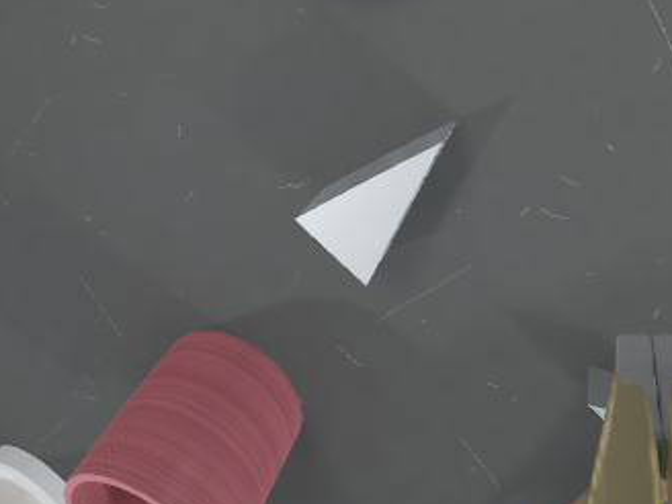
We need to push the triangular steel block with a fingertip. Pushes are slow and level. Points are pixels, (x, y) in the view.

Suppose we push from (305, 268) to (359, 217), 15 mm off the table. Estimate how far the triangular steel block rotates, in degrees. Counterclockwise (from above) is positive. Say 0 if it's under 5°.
0
